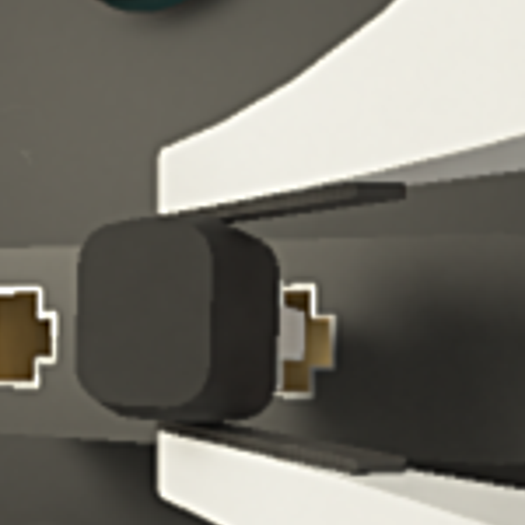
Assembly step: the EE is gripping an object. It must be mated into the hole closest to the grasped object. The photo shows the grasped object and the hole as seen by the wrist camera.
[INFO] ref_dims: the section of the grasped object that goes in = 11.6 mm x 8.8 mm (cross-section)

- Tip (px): (251, 335)
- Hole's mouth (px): (278, 341)
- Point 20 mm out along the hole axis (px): (228, 331)
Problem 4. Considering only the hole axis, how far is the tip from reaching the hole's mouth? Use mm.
Unclear from nearly end-on: roughly 7 to 23 mm. A look from the side would help.
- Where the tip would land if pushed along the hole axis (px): (279, 341)
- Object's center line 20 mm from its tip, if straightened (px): (192, 324)
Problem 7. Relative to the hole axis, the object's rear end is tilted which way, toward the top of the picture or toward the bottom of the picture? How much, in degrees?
0°
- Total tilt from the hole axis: 0°
